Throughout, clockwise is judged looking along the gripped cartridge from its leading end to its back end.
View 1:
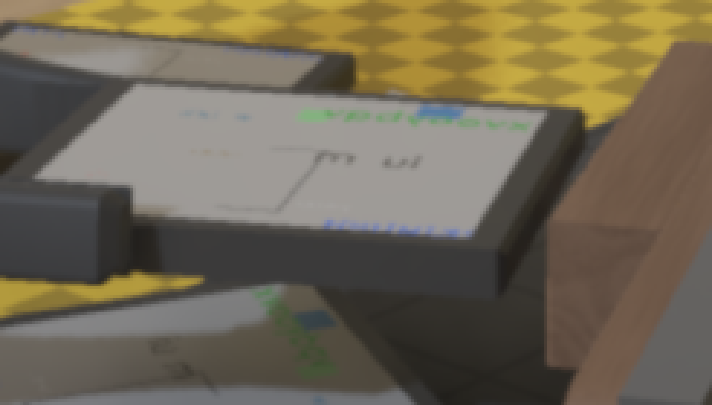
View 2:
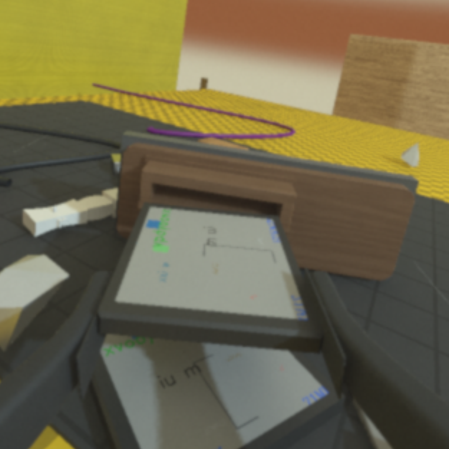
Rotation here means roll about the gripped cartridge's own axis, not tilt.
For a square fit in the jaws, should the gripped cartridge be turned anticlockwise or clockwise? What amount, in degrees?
clockwise, 6.4°
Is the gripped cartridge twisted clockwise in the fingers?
no
